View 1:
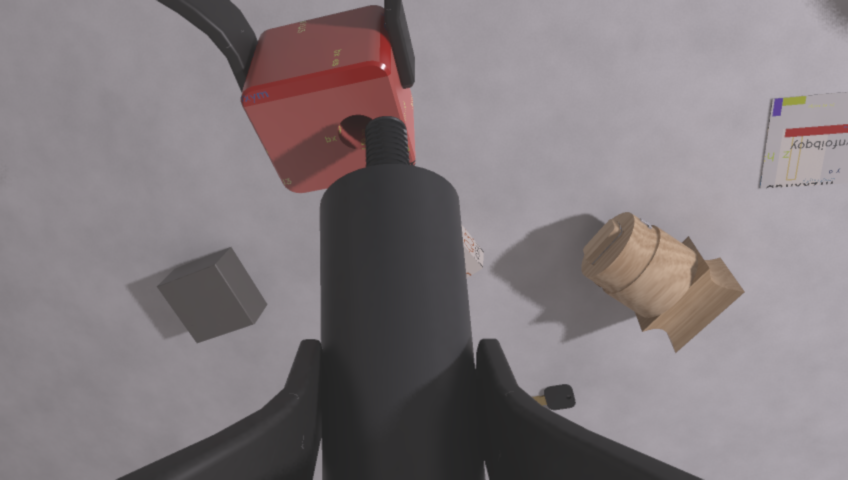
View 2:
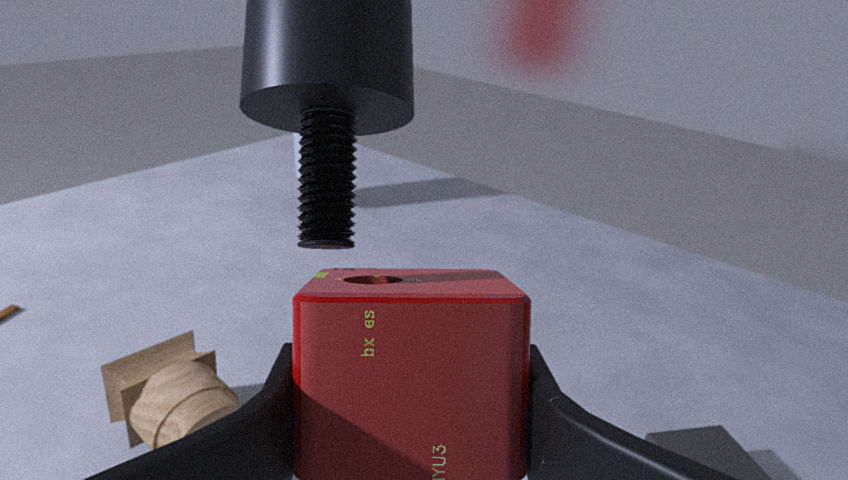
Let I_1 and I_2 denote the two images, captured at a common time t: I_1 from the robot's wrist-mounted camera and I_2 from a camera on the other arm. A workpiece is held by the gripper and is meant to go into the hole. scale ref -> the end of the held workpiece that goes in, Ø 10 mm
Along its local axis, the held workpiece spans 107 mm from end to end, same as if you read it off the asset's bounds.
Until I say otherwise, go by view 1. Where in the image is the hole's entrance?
(359, 132)
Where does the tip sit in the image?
(385, 130)
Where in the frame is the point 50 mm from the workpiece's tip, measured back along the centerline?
(396, 328)
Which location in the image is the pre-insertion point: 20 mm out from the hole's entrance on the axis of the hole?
(355, 187)
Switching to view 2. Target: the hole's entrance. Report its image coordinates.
(373, 279)
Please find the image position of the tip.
(326, 247)
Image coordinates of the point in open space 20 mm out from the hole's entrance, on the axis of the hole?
(373, 163)
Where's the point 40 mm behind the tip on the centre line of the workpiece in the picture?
(330, 17)
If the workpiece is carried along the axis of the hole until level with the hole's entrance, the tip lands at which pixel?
(326, 282)
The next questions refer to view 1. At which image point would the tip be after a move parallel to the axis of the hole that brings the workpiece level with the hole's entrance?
(386, 115)
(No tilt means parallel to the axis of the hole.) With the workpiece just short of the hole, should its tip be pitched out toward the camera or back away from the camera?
Back away from the camera
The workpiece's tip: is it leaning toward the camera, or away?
toward
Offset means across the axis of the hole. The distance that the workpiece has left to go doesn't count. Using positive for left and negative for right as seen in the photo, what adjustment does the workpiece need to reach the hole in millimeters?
+6 mm
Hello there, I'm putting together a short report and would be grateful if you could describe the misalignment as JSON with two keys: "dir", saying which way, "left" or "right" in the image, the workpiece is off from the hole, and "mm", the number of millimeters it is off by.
{"dir": "right", "mm": 6}
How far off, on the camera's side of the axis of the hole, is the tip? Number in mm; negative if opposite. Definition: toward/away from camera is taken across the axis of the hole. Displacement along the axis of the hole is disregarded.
+6
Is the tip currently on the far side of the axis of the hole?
No
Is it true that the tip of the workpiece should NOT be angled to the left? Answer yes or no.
yes
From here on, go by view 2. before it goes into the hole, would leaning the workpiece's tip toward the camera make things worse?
yes
